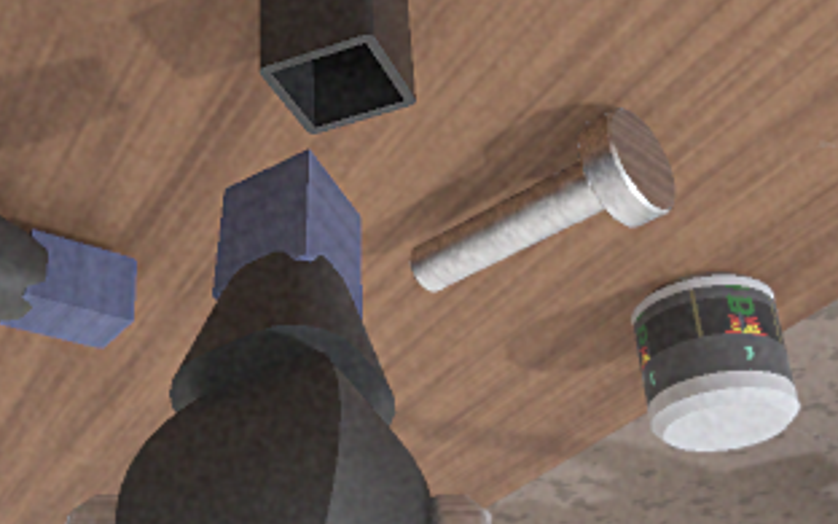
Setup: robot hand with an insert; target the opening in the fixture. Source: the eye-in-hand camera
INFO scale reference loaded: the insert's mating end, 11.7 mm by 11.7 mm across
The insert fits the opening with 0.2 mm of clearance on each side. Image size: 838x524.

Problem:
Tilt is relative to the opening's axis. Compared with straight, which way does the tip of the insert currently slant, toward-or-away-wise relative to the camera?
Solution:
Away from the camera
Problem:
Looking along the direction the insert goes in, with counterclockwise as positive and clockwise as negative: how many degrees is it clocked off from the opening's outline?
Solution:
6.1°
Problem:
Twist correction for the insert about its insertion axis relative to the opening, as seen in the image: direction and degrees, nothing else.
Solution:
clockwise 6.1°
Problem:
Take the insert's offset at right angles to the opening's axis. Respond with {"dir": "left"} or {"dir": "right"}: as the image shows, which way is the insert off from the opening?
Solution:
{"dir": "left"}
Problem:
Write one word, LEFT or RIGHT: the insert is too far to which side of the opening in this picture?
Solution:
LEFT
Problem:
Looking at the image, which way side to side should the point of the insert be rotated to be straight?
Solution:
Left
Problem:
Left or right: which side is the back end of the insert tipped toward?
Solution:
Left
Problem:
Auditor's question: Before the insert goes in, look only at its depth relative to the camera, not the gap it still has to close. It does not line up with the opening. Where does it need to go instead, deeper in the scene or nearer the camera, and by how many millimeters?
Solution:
Nearer the camera, 5.1 mm
